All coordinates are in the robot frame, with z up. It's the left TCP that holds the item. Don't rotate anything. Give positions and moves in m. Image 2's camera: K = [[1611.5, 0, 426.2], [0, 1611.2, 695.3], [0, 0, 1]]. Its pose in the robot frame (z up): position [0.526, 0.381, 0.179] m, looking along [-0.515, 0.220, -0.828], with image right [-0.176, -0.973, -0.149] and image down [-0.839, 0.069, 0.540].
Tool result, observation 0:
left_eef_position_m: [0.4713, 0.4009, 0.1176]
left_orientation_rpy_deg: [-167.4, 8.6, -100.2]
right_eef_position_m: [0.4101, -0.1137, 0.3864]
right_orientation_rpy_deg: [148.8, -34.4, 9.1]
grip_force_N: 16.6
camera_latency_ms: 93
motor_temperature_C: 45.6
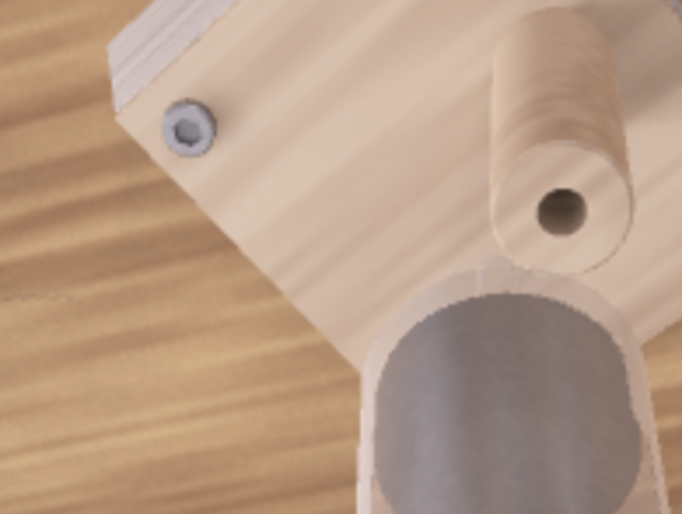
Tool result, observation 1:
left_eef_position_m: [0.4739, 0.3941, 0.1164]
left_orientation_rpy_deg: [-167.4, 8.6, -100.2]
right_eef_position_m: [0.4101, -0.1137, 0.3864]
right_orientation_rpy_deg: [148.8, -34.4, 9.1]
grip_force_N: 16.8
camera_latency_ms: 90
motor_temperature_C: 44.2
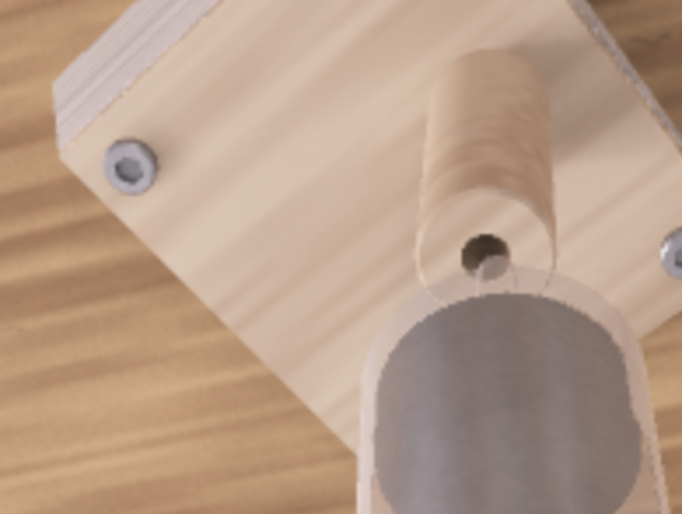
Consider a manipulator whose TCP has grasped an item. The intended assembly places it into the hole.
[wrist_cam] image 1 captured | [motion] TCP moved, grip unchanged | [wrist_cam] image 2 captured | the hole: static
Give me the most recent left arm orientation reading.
[-167.4, 8.6, -100.2]
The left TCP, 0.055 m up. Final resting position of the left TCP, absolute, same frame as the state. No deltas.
[0.4739, 0.3941, 0.1714]
